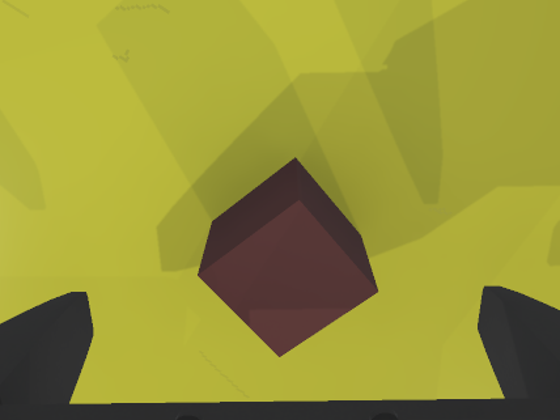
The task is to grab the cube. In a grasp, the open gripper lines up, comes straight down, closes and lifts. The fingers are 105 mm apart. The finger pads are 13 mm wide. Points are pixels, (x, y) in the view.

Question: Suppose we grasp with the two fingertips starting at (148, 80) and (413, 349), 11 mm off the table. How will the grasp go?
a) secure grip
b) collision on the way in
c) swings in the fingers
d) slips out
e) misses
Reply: a
